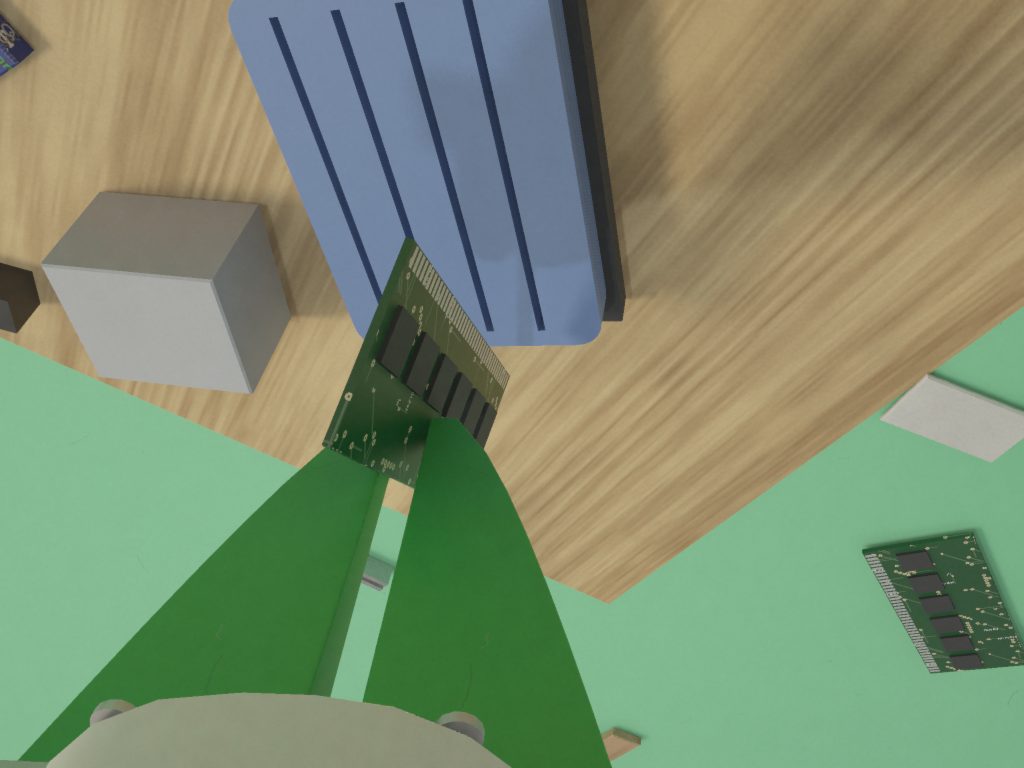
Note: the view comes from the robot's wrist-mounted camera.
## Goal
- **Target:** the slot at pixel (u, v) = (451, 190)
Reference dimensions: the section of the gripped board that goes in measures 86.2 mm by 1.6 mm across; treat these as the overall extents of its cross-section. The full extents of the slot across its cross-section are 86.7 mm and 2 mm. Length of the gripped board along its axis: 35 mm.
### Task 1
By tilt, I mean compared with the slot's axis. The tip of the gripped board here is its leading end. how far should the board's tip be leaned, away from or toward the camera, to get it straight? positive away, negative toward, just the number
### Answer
+33°

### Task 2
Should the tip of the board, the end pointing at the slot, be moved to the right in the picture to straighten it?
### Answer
No

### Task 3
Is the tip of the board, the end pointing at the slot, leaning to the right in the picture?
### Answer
Yes

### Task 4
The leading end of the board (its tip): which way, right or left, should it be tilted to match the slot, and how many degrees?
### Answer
Left, 2°

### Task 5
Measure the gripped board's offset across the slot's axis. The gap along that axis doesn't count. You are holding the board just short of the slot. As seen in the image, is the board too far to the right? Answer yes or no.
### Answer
Yes

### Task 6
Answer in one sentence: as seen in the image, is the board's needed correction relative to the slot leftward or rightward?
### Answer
Its needed correction is leftward.

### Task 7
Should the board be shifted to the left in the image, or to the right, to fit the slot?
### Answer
It should be shifted to the left.
